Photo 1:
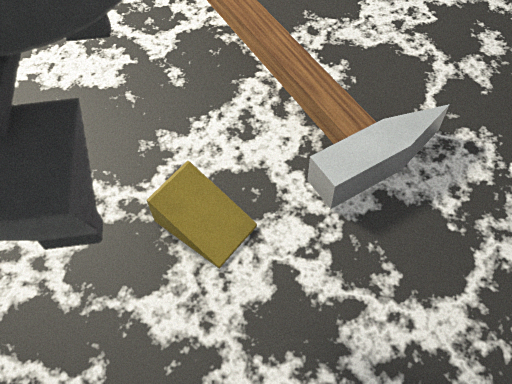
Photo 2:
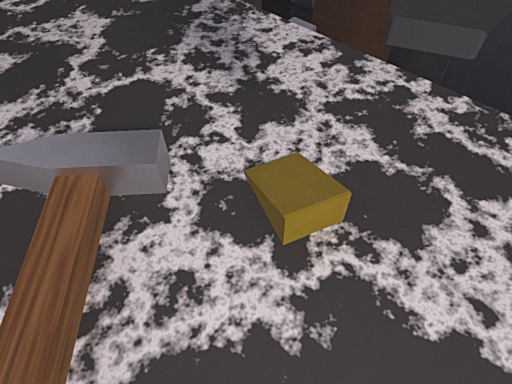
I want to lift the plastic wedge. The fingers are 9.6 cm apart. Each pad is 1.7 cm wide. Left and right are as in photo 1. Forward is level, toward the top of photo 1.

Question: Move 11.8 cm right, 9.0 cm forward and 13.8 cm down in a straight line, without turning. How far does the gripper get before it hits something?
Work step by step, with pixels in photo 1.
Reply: Path of the gripper's tip: (82, 119) to (326, 150)
Height above the table: 12.5 cm to -1.3 cm
After 15.9 cm, a finger hits the hammer at (294, 78).
Answer: About 15.9 cm
